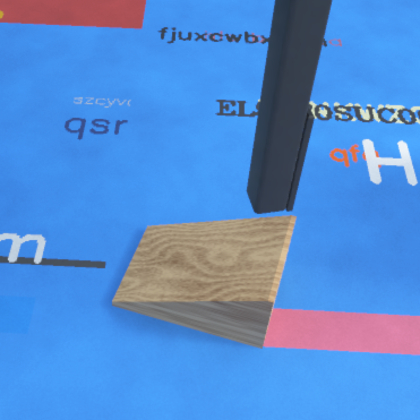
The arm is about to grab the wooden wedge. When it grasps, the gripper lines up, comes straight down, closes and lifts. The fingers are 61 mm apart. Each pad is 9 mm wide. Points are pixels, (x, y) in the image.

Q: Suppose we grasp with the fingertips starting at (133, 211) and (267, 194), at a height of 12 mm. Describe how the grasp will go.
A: The fingers miss it, and close on air.
